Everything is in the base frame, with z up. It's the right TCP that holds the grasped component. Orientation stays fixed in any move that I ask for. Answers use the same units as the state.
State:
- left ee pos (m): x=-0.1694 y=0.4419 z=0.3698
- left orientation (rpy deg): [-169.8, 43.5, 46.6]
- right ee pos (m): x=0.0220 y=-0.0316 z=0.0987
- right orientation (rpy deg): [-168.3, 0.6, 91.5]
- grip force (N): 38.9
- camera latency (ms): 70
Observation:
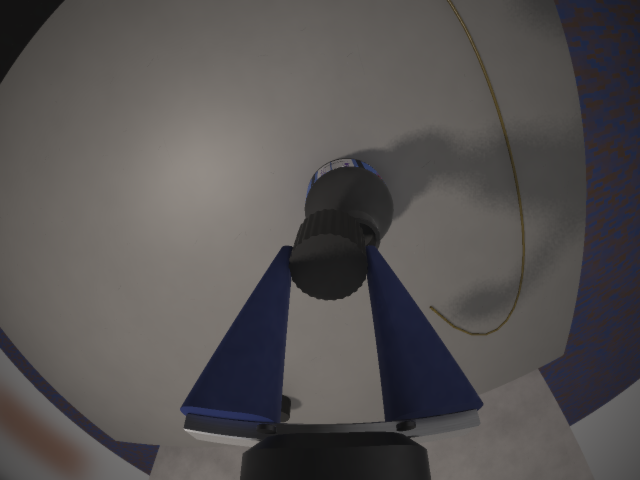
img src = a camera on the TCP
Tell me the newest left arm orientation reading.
[-169.8, 43.5, 46.6]

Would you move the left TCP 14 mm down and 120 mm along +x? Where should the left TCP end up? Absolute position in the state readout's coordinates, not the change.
x=-0.0494 y=0.4419 z=0.3558

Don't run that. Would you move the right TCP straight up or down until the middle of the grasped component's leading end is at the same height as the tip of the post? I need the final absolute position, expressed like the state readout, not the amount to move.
x=0.0220 y=-0.0316 z=0.0841
